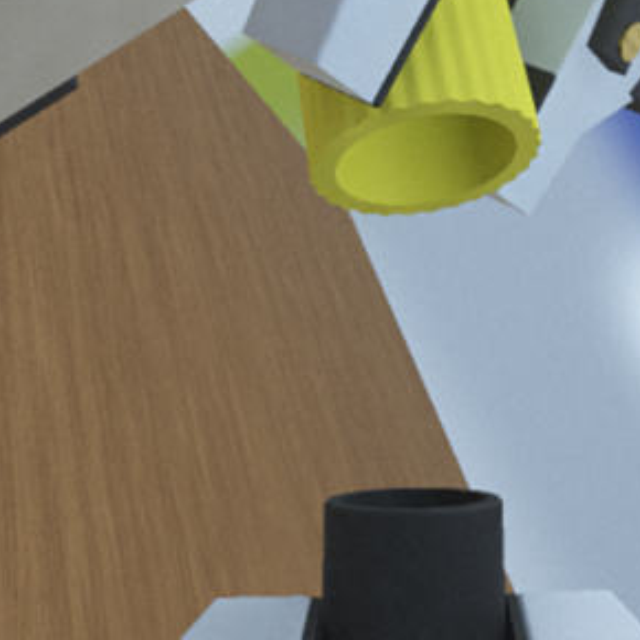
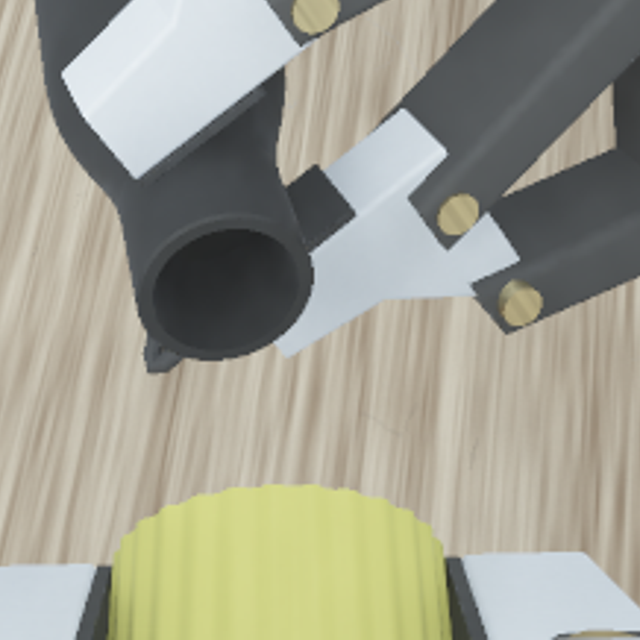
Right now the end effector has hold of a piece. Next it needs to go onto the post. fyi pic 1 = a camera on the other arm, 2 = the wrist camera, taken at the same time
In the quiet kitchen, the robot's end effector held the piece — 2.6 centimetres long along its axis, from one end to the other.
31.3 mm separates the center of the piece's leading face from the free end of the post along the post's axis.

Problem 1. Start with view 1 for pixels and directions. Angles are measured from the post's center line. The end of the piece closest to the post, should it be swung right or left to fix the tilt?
It should be swung left.

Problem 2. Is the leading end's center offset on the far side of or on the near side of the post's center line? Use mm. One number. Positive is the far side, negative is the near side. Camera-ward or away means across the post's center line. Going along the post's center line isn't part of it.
1.2

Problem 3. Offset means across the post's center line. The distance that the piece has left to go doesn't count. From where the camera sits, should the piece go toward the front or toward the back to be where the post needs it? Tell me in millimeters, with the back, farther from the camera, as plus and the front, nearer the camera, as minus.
-1.2 mm

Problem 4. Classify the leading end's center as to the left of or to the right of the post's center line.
Right

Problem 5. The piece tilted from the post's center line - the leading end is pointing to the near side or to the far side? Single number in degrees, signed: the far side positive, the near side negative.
-18
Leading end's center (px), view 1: (427, 162)
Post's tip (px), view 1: (413, 498)
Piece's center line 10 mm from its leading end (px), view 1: (410, 78)
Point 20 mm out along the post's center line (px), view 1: (412, 277)
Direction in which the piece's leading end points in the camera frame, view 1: [0.18, 0.85, -0.50]
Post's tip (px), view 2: (226, 291)
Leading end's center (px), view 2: (278, 565)
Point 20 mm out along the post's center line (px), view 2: (271, 452)
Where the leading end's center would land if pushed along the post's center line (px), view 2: (206, 287)
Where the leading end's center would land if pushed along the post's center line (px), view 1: (430, 496)
